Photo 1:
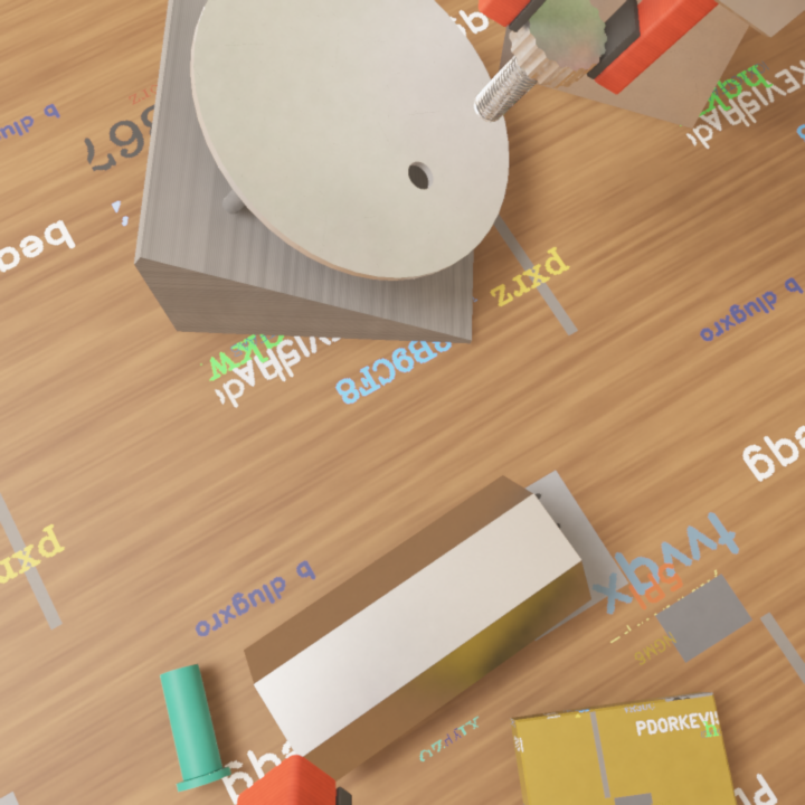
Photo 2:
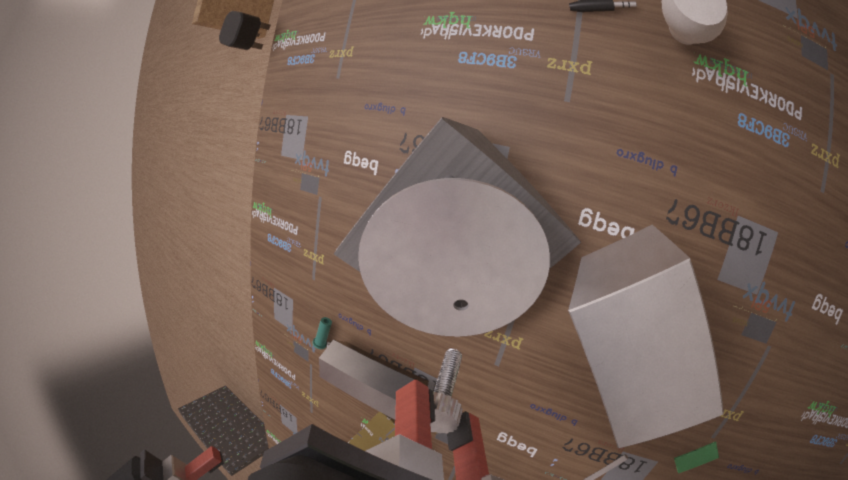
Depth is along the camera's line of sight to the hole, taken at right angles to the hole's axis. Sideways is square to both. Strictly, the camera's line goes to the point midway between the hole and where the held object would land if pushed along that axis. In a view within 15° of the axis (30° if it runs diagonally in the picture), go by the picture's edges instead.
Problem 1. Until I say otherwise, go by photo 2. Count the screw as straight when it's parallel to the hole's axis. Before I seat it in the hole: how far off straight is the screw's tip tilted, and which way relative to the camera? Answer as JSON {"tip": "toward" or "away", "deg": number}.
{"tip": "away", "deg": 2}
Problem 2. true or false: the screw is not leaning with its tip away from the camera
false
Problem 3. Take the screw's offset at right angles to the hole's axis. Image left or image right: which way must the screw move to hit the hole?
Image right
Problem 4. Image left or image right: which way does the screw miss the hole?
Image left
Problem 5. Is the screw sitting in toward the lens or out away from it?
in
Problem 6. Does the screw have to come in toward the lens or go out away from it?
out
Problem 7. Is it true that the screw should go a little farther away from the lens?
Yes
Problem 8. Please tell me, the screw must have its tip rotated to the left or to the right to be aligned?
To the left.
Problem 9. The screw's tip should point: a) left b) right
a
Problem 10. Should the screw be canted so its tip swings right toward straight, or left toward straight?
Left
